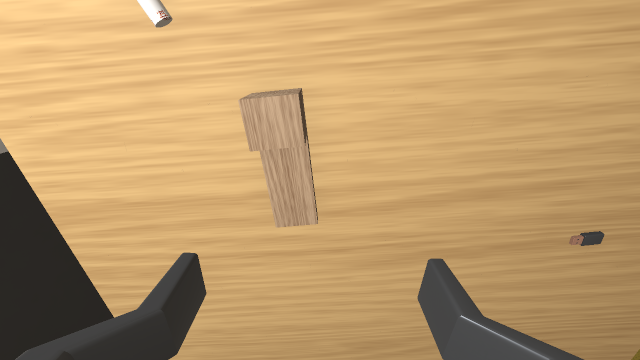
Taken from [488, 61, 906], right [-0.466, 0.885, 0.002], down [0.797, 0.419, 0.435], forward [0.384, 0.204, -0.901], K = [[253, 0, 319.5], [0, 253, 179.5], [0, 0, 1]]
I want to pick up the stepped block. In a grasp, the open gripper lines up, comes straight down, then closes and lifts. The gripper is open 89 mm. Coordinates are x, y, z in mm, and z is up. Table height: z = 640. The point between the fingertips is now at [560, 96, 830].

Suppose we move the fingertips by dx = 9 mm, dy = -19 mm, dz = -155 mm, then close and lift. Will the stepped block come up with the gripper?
Yes.

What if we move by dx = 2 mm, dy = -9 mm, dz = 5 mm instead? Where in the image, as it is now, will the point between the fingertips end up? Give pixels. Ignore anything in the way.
[290, 283]

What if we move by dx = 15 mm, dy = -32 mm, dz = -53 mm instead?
[254, 205]

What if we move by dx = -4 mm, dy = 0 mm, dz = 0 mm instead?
[318, 270]

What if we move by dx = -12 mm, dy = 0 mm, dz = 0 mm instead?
[327, 257]

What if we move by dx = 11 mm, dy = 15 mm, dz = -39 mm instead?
[329, 246]

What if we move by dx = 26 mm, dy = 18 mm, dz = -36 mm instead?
[321, 269]

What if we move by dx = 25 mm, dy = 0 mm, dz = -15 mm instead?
[290, 287]
